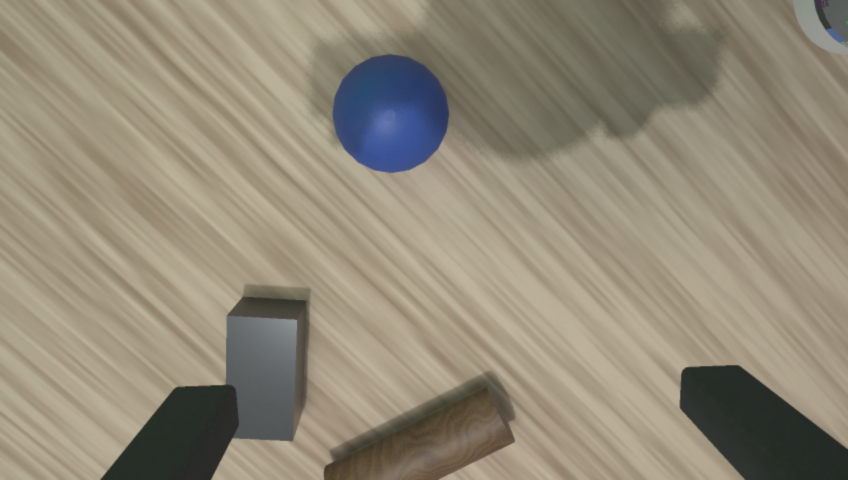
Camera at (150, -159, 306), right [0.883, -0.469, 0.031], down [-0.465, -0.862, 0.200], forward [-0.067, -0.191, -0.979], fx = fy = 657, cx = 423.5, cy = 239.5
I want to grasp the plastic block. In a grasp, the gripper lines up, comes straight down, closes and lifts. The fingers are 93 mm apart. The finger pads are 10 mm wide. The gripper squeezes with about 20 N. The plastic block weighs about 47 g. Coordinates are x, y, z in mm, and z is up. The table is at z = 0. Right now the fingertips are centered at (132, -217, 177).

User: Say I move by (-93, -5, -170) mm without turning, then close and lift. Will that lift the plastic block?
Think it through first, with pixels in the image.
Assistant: Open fingertips: (162, 340) and (359, 333)
Their height above the table: 7 mm
Way in: clear.
The fingers overlap it by 22 mm from their tips.
Width at the pads: 30 mm
Once gripped, the pads press on it head-on.
Weight: about 47 g
Center of mass: (267, 367), 12 mm horizontally from the middle of where it's gripped
The pads can hold that.
Answer: Yes
